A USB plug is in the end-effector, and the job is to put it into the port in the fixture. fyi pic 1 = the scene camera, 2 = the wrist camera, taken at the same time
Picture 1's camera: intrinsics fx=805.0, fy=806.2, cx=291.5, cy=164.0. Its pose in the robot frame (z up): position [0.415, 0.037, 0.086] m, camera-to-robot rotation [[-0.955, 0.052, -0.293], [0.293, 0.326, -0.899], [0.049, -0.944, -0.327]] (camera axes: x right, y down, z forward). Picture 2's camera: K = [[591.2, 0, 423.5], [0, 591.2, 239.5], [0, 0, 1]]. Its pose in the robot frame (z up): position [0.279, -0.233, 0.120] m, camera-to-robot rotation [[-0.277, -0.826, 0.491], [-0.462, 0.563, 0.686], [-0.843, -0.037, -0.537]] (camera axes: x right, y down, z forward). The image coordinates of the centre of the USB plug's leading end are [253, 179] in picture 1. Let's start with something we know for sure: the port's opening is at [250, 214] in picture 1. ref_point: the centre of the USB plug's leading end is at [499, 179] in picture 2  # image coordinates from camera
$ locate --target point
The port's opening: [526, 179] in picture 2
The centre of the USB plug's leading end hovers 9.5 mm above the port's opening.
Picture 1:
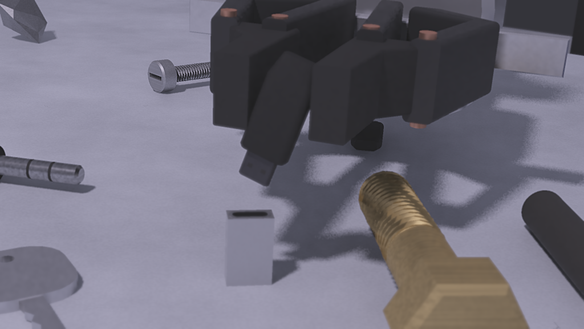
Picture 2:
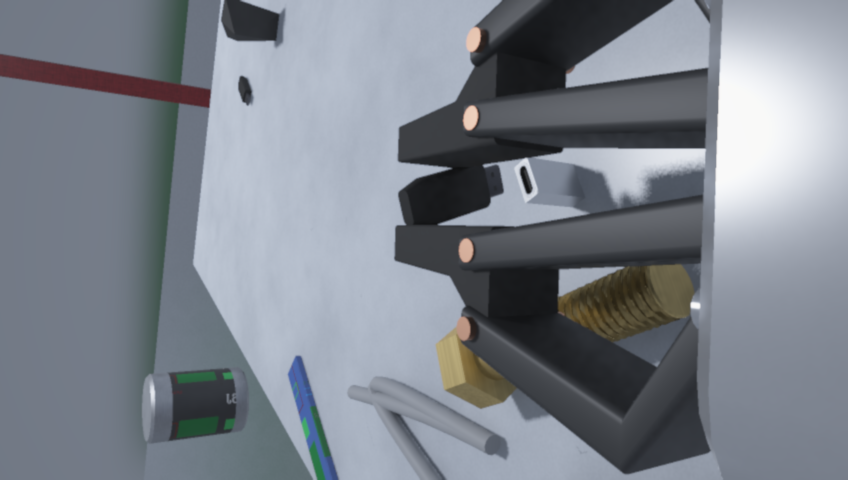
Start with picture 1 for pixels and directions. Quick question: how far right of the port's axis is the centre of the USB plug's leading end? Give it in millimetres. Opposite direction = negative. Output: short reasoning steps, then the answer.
Tip at [253, 179], port at [250, 214]
Gap along the axis ≈ 9.5 mm
Pushed straight in, it lands at [252, 214]
Its miss has a component of 2.2 px right
Scale that way ≈ 4.01 px/mm
Offset = 2.2 / 4.01 = 0.5 mm
Answer: +0.5
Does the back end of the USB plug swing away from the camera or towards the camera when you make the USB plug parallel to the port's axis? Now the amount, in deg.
2° away
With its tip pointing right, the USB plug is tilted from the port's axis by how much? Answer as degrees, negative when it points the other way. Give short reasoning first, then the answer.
Tip at [253, 179]
30 mm back along its center line: [298, 67]
If it were straight, that would be at [257, 58]
The difference has a component of 40.8 px right
At about 4.29 px/mm, that's 40.8 / 4.29 = 9.5 mm
Its back end leans asin(9.5 / 30) = 18° that way, so its tip points left
Answer: -18
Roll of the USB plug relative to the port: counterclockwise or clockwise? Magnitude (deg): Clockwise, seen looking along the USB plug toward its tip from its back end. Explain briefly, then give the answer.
Across its tip, its midline runs from [239, 171] to [268, 186]
Matched to the port, that would run from [237, 174] to [269, 183]
So it's rolled about 28° clockwise
Answer: 28° clockwise
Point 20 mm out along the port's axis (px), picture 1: [252, 137]
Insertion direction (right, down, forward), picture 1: [-0.05, 0.94, 0.33]
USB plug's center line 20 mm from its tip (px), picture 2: [443, 196]
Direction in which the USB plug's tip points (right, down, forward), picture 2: [0.77, -0.28, 0.58]
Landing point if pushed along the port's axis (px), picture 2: [525, 182]
